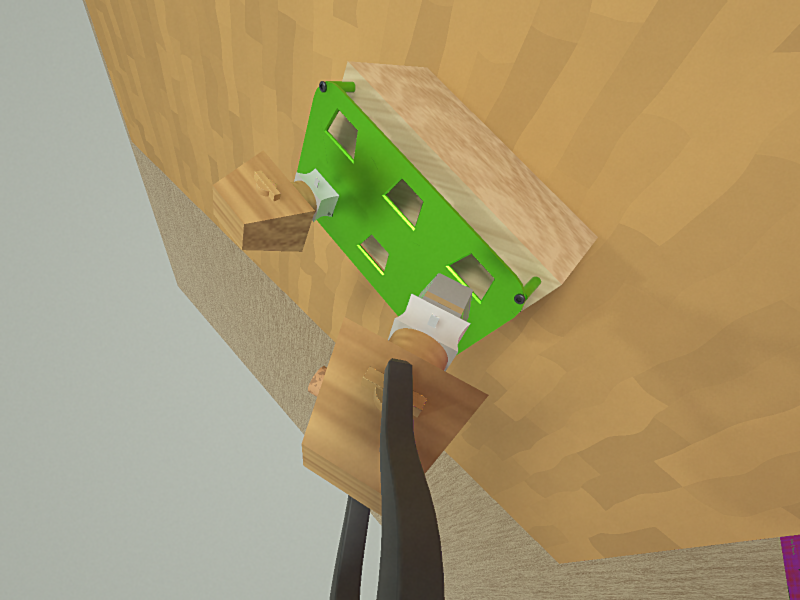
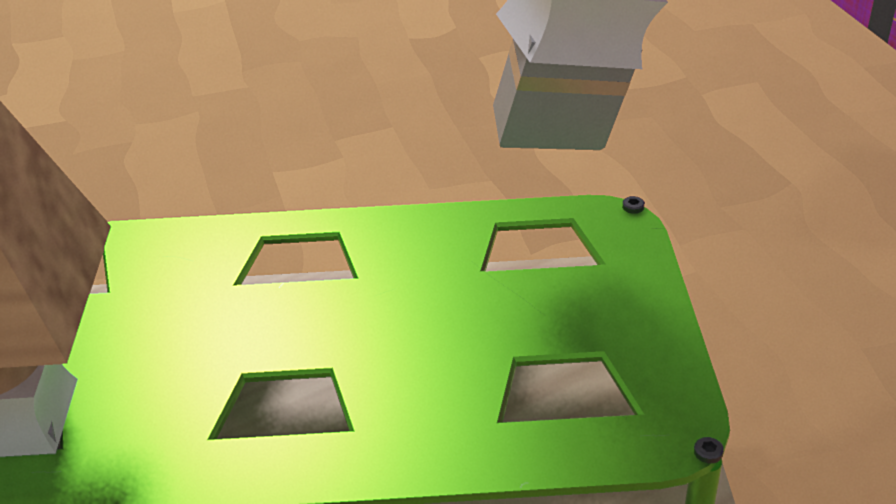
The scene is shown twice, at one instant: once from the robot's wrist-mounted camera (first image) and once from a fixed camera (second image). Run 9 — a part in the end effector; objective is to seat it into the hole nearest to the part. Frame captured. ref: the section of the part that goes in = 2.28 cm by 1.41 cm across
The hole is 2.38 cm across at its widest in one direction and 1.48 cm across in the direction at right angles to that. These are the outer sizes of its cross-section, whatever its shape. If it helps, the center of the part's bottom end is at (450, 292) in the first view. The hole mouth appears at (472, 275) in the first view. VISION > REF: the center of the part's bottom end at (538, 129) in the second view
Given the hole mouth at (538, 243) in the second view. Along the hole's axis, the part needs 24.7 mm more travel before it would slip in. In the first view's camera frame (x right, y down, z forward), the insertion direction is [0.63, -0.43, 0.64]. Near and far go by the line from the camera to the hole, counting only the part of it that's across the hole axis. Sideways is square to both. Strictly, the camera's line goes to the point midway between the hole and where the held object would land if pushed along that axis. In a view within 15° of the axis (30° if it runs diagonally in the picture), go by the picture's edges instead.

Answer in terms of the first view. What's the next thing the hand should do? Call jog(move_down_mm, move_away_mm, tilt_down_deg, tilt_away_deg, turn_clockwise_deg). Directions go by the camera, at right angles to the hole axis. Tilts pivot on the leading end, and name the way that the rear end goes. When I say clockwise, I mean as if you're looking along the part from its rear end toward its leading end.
jog(0.2, 4.7, -16, 2, 15)
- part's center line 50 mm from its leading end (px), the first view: (397, 388)
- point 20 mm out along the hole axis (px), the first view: (450, 293)
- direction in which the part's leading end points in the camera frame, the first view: [0.43, -0.61, 0.66]
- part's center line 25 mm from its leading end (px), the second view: (577, 15)
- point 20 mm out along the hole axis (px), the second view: (540, 163)
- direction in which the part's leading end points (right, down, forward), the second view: [-0.24, 0.77, 0.59]
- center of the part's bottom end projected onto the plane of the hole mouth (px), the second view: (536, 229)
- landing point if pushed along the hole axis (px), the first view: (478, 270)
